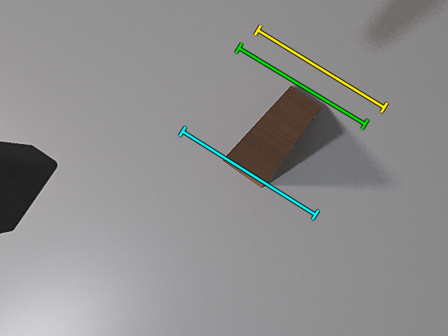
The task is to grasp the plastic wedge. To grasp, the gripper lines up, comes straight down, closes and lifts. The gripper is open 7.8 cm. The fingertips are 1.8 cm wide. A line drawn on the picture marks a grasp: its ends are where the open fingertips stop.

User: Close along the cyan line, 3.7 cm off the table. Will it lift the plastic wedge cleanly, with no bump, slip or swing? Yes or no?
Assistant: Yes
